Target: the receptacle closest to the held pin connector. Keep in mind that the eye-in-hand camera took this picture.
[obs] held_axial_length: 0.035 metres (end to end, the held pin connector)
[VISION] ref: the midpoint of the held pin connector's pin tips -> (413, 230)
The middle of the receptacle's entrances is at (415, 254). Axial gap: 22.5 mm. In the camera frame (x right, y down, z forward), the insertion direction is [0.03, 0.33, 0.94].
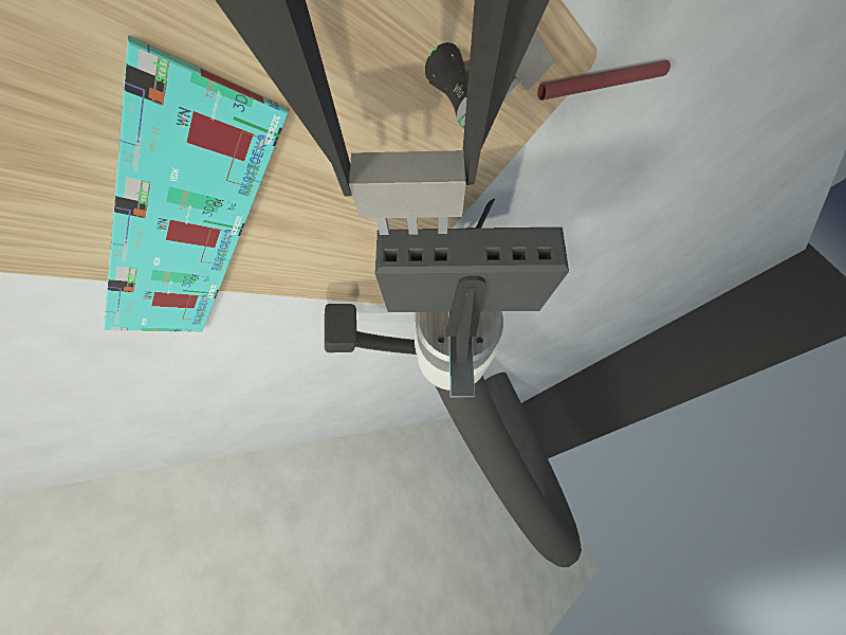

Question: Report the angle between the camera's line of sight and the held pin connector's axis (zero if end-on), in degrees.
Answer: 34 degrees
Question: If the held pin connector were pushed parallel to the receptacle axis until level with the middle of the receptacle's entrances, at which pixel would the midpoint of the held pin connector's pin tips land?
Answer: (416, 258)
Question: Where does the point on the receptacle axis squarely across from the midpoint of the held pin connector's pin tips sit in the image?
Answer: (413, 226)
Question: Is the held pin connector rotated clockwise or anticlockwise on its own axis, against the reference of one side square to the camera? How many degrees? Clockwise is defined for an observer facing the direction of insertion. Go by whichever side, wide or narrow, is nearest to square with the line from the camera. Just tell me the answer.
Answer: Clockwise, 6 degrees
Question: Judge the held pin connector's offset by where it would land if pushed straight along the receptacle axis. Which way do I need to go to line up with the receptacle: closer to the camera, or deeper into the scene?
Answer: Deeper into the scene.
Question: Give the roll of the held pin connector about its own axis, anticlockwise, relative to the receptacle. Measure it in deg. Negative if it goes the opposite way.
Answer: 0
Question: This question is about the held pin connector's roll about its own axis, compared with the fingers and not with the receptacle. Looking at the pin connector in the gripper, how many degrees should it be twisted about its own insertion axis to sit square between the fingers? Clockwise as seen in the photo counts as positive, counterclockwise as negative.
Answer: -5°
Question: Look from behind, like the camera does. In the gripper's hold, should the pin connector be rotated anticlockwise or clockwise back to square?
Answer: It should be rotated anticlockwise by 5 degrees.
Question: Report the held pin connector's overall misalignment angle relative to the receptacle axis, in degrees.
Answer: 0 degrees
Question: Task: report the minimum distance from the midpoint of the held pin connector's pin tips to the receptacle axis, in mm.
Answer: 2 mm
